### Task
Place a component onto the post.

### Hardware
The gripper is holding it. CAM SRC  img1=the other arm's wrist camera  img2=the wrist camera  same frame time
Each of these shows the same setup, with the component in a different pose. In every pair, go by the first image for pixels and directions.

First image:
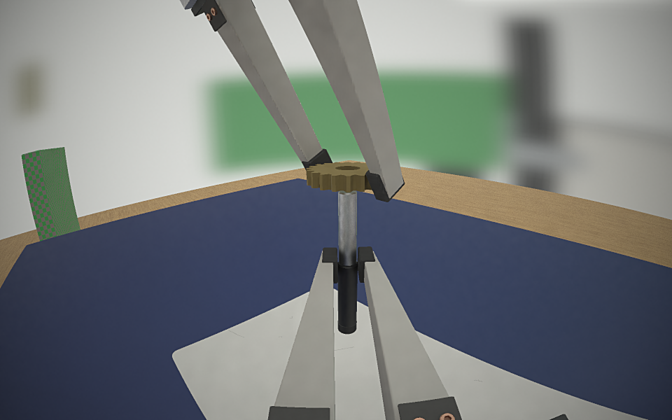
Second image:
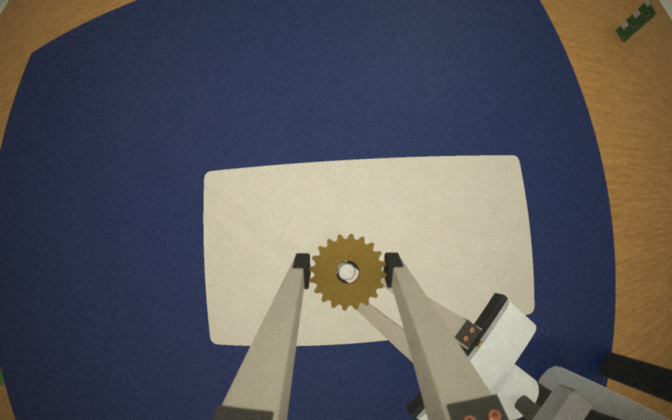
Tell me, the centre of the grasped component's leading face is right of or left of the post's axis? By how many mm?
Right, 0.1 mm
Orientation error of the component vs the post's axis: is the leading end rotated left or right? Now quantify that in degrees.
0 degrees
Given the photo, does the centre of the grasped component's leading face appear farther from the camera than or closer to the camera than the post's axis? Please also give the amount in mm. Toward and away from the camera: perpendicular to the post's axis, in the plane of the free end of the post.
Farther, 0.1 mm
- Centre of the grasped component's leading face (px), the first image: (347, 182)
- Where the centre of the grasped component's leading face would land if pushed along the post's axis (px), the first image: (347, 191)
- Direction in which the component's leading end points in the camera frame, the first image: [0.01, 0.96, 0.30]

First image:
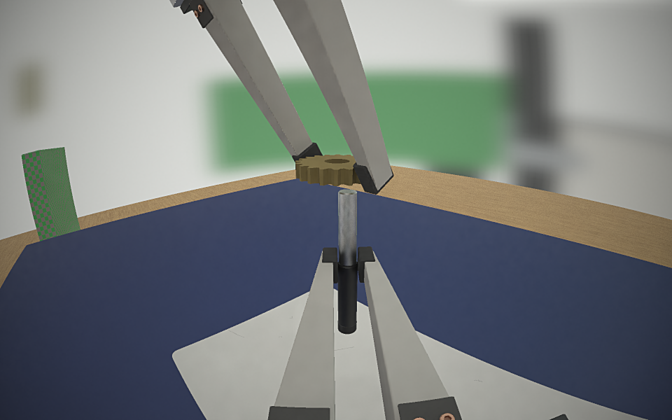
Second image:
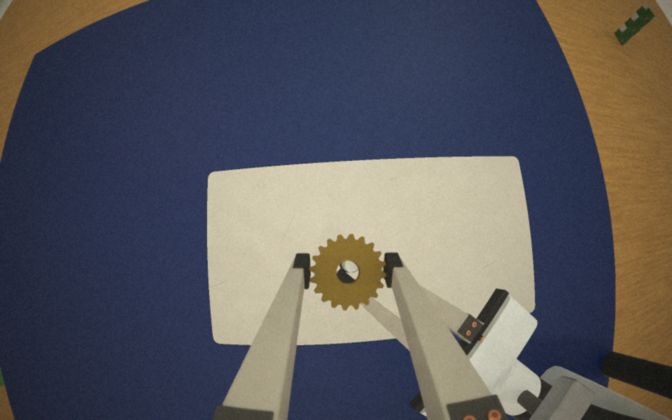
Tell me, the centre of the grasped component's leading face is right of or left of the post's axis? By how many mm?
Left, 5.4 mm
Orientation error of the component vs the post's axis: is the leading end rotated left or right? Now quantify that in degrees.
Left, 1 degree
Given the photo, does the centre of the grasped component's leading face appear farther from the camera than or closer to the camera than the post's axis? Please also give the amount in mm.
Closer, 0.2 mm
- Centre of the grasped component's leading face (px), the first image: (337, 175)
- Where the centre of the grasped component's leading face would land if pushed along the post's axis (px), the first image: (337, 191)
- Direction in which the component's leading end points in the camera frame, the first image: [0.00, 0.94, 0.33]

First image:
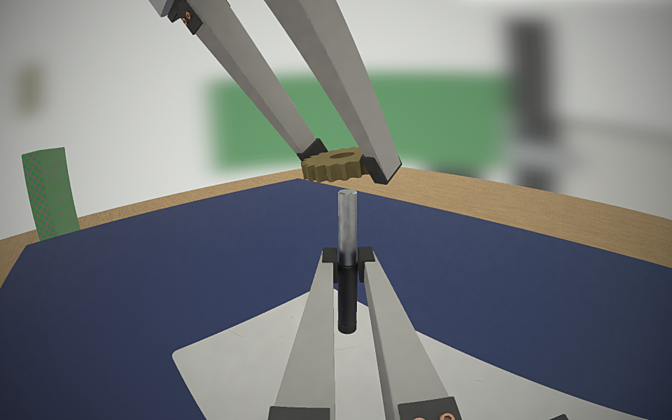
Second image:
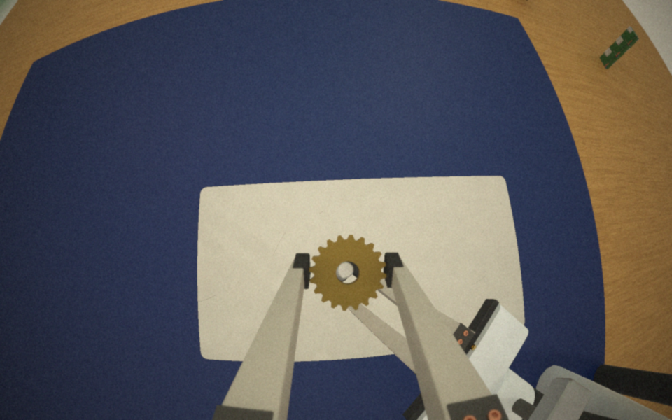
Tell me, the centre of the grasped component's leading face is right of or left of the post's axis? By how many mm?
Left, 1.5 mm
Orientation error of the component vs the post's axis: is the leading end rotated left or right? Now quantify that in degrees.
Right, 9 degrees
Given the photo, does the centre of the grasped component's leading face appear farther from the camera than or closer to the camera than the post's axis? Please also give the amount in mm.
Closer, 1.5 mm
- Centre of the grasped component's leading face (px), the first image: (344, 169)
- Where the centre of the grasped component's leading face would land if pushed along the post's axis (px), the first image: (344, 191)
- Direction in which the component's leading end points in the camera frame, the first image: [0.17, 0.92, 0.34]
